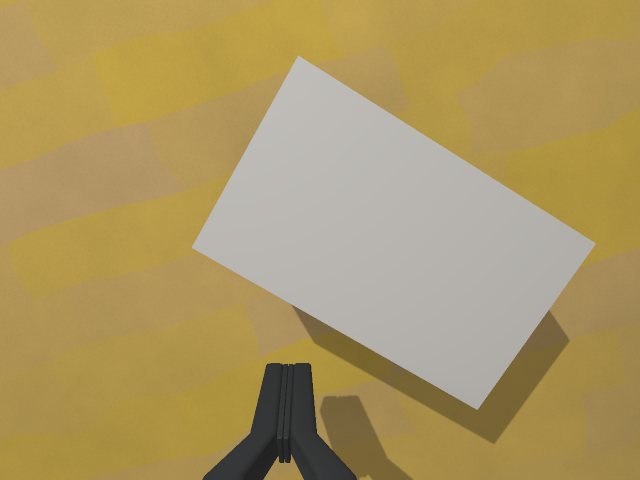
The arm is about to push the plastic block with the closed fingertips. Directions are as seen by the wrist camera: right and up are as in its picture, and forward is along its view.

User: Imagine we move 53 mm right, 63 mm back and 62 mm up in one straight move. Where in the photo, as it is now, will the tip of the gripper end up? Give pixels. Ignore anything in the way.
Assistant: [555, 154]

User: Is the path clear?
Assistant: No

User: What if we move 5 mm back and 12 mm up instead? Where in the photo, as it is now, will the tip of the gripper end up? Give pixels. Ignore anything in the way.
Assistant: [288, 345]

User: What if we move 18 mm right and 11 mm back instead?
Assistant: [343, 387]

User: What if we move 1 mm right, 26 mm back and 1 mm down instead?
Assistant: [284, 410]

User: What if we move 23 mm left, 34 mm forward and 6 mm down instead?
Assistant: [242, 361]
